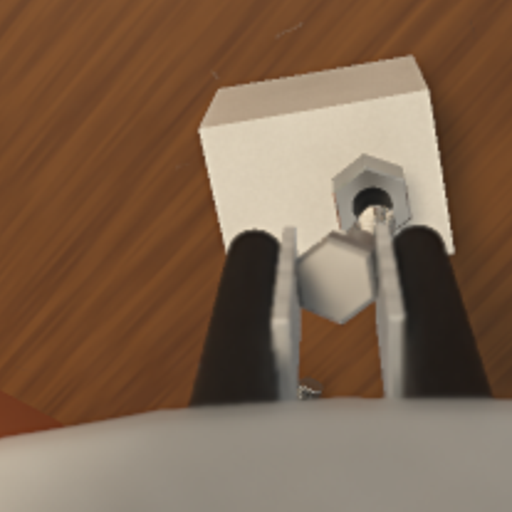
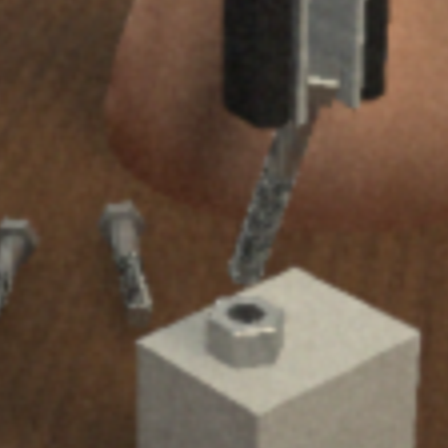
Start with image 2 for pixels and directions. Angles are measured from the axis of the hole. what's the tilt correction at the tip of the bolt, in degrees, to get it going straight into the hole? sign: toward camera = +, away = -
+4°
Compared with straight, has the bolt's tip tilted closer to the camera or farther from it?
Farther from the camera.
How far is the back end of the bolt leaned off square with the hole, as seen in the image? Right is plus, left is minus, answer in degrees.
15°
